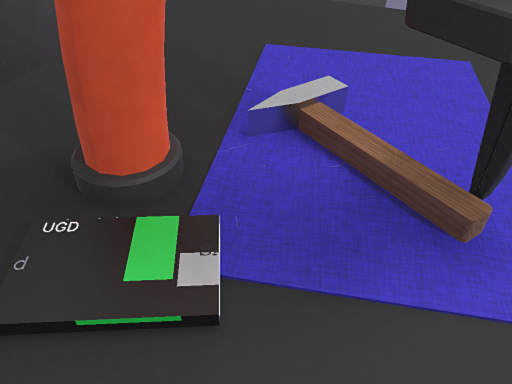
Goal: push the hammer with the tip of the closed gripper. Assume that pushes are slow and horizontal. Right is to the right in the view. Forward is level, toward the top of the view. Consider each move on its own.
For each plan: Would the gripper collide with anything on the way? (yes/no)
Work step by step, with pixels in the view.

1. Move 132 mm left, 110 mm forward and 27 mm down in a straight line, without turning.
Path of the gripper's tip: [478, 196] to [297, 144]
Height above the table: 8 mm to -19 mm
After 42 mm, a finger hits the hammer at [423, 164].
Answer: yes

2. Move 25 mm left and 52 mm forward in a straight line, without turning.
Path of the gripper's tip: [478, 196] to [426, 157]
Height above the table: 8 mm to 8 mm
Nothing is in the way.
Answer: no

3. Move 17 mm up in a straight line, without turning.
Path of the gripper's tip: [478, 196] to [486, 179]
Height above the table: 8 mm to 25 mm
Nothing is in the way.
Answer: no

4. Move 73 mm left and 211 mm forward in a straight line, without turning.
Path of the gripper's tip: [478, 196] to [344, 77]
Height above the table: 8 mm to 8 mm
Nothing is in the way.
Answer: no
